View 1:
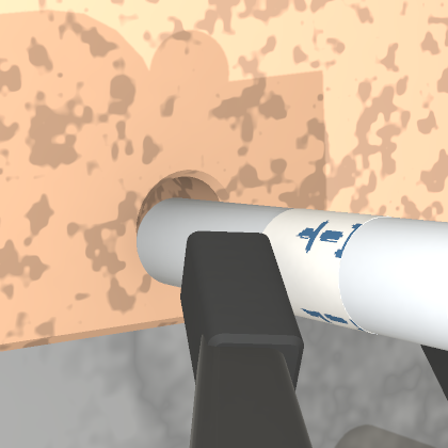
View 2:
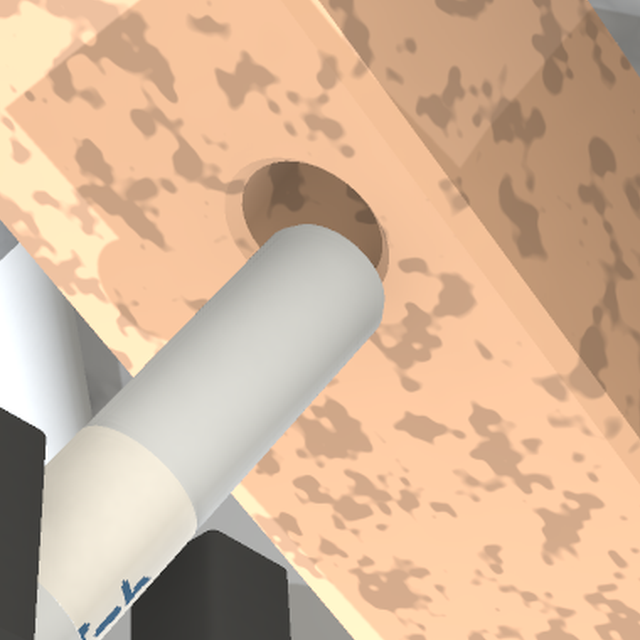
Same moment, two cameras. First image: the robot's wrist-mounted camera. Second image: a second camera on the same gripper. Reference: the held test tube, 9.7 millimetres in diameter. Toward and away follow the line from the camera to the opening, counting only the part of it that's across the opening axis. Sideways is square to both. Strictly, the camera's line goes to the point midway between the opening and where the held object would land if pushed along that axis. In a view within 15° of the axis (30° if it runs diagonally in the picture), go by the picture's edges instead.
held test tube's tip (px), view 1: (170, 240)
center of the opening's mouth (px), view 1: (185, 224)
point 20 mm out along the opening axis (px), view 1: (288, 266)
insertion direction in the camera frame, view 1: [-0.41, -0.12, 0.91]
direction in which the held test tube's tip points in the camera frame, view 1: [-0.45, 0.00, 0.89]
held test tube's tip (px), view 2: (330, 275)
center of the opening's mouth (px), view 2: (304, 233)
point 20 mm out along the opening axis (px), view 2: (162, 422)
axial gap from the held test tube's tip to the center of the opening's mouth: 1.6 mm
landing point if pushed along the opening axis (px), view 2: (341, 261)
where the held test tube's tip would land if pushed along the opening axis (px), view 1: (163, 237)
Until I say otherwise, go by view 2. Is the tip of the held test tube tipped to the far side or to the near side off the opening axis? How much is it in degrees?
5° to the near side
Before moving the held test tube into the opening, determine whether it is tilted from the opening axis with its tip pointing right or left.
right
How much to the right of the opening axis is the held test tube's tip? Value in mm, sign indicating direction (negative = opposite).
3.2
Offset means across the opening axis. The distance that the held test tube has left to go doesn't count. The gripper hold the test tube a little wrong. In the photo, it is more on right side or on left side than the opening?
Right side
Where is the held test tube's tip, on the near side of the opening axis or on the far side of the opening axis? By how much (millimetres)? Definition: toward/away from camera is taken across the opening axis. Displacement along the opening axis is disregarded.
0.1 mm to the far side
